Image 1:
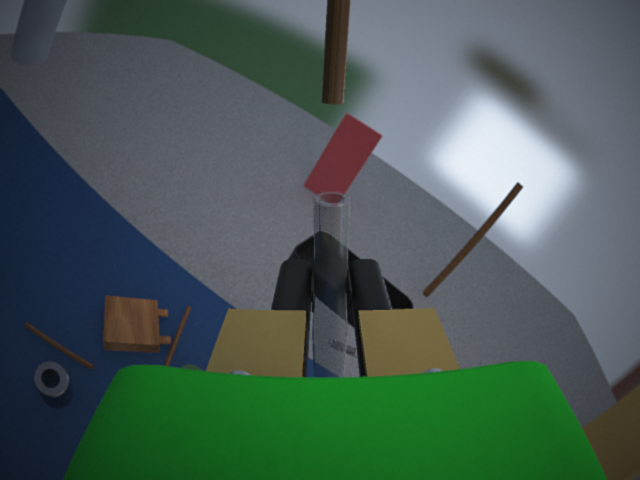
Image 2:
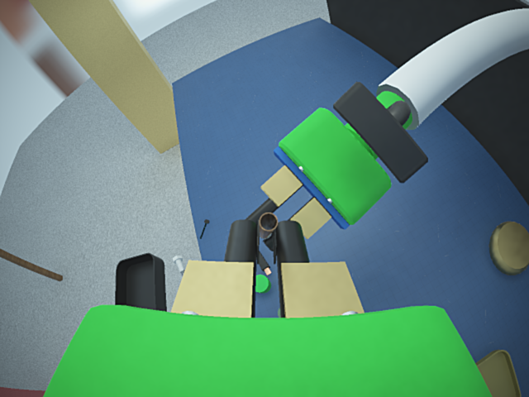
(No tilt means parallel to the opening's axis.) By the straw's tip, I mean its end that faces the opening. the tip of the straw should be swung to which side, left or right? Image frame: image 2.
right
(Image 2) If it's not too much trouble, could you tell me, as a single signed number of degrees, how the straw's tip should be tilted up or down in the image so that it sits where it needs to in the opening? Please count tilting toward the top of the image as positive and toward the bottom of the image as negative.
+6°
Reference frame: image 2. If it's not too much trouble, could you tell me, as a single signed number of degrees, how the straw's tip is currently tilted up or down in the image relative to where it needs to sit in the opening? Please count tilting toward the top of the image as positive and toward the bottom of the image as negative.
-6°
